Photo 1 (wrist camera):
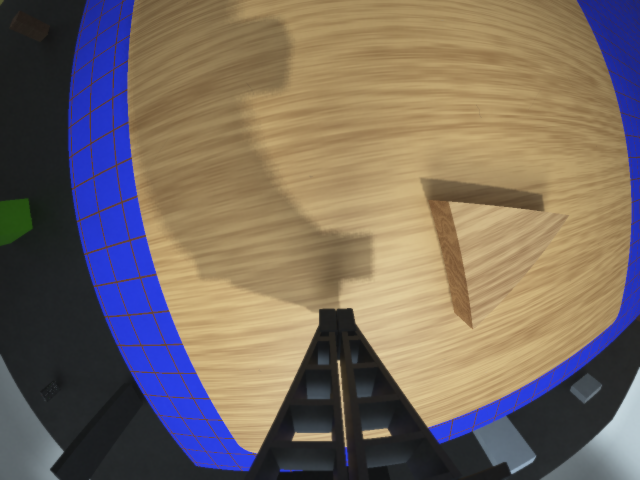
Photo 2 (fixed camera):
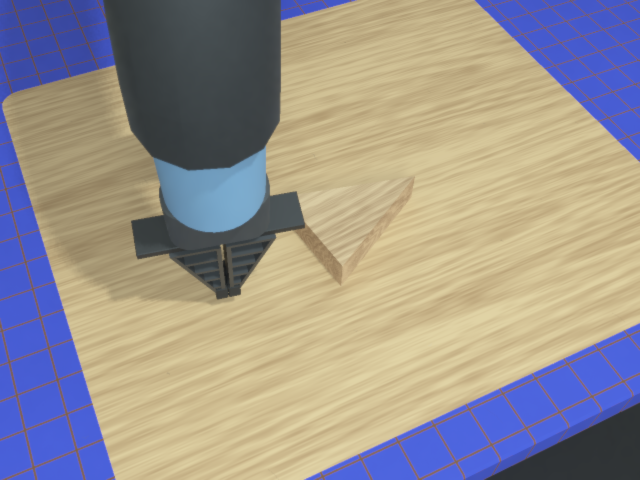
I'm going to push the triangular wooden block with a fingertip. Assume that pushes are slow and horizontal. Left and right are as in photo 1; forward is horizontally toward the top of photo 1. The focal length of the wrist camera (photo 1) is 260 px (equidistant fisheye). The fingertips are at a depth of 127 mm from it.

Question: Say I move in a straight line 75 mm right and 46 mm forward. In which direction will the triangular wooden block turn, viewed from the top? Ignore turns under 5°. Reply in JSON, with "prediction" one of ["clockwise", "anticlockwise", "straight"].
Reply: {"prediction": "clockwise"}
